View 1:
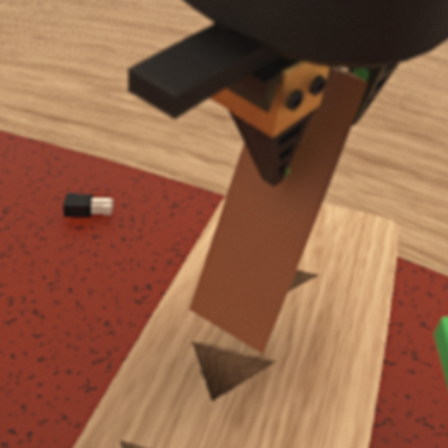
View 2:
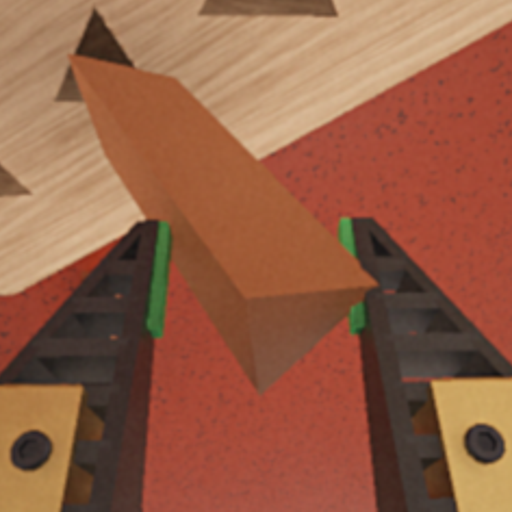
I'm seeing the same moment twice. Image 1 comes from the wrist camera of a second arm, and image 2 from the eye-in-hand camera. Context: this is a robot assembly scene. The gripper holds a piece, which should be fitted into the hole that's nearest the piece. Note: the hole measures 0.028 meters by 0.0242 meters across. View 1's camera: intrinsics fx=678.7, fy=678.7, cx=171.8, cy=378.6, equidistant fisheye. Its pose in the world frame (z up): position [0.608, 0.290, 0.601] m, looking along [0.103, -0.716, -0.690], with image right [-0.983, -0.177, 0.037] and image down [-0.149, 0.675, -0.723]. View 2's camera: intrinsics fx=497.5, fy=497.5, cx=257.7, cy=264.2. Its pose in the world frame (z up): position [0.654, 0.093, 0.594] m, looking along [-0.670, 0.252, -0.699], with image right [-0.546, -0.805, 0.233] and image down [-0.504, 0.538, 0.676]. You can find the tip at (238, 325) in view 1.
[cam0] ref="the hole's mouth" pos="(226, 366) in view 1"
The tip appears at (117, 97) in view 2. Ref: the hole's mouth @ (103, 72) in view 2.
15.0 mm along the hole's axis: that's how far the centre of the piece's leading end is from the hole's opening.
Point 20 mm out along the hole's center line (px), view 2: (104, 107)
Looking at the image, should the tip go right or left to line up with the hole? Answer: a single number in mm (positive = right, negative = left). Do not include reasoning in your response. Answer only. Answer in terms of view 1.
-2
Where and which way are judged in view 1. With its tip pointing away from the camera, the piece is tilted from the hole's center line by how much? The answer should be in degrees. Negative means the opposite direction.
-12
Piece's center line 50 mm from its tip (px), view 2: (208, 213)
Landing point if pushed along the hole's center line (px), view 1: (233, 361)
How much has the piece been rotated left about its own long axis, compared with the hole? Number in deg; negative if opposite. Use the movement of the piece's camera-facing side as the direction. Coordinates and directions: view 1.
-40
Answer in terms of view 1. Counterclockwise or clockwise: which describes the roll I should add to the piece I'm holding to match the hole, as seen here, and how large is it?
Clockwise, 40°.
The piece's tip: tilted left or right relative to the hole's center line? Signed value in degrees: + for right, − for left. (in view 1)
-12
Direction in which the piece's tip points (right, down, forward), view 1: [-0.27, 0.81, 0.53]
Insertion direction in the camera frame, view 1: [-0.04, 0.72, 0.69]
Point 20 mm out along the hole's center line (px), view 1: (232, 316)
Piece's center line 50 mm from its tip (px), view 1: (294, 171)
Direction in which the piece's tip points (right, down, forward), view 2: [-0.50, -0.63, 0.59]
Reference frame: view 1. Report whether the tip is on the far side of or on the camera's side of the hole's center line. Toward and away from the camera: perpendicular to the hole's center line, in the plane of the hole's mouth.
Far side
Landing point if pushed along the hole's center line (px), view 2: (115, 72)
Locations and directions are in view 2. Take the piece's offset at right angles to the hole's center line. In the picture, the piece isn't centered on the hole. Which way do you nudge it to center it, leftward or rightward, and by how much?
Leftward, 3 mm
